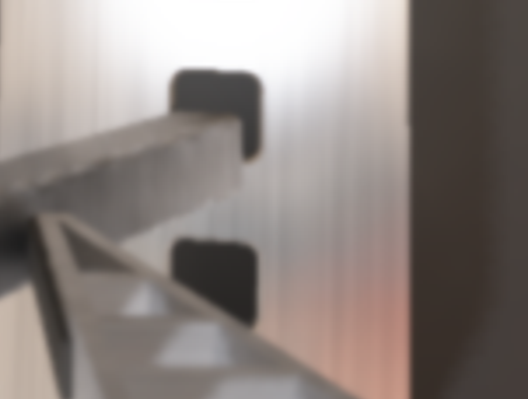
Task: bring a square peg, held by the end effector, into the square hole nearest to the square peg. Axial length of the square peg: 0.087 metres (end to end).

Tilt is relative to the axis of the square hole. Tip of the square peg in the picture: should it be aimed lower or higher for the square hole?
lower

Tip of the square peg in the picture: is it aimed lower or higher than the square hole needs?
higher

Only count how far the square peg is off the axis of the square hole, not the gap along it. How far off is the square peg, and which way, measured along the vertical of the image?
5 mm toward the bottom

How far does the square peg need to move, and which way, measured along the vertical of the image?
5 mm toward the top

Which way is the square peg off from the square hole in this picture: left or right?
left

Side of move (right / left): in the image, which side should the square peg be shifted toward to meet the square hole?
Right

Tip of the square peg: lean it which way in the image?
Left

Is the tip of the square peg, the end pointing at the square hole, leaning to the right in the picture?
Yes
